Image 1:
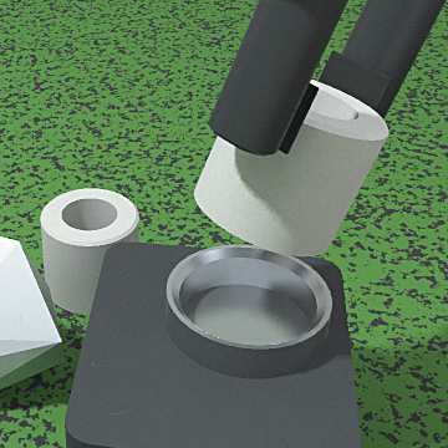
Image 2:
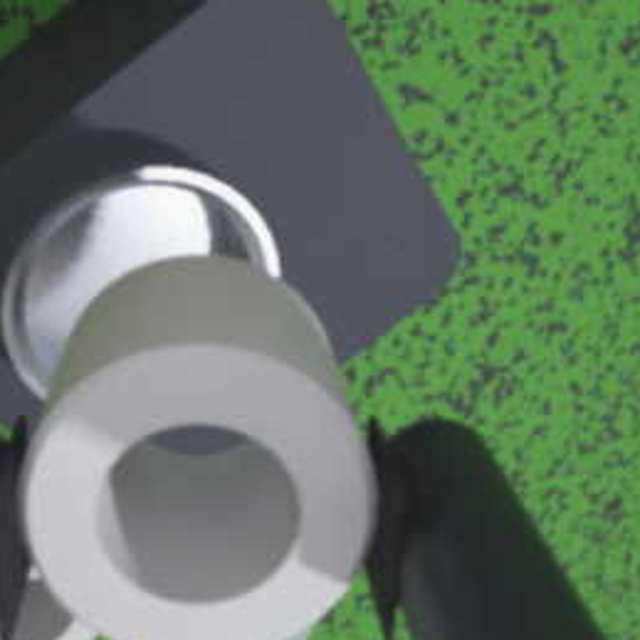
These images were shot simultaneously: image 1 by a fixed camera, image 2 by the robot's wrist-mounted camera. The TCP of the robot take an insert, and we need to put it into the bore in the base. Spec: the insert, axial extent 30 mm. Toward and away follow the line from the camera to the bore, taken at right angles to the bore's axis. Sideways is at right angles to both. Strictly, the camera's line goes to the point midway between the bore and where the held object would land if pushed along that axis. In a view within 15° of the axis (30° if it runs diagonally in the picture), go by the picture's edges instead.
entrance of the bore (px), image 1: (247, 292)
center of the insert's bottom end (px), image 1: (261, 215)
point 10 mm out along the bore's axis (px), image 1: (250, 261)
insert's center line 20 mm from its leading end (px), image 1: (296, 141)
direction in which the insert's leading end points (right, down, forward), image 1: [-0.25, 0.84, 0.47]
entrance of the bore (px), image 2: (146, 305)
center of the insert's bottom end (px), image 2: (197, 385)
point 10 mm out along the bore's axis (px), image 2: (166, 338)
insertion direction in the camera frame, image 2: [-0.33, -0.47, 0.82]
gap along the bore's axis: 24 mm
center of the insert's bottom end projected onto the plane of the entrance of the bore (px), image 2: (143, 297)
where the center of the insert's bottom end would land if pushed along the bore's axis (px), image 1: (252, 294)

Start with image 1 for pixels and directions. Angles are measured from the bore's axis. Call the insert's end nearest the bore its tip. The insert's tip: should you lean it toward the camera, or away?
away

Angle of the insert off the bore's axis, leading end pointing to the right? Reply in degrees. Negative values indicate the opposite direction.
-17

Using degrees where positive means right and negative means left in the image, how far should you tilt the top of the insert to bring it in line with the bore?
-17°

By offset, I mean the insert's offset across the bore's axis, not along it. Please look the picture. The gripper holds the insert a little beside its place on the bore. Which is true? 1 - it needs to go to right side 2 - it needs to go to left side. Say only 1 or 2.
2

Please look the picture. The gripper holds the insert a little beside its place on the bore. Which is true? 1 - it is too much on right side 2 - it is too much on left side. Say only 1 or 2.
1

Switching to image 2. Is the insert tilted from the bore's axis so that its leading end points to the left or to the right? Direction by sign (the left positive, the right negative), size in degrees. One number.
-12
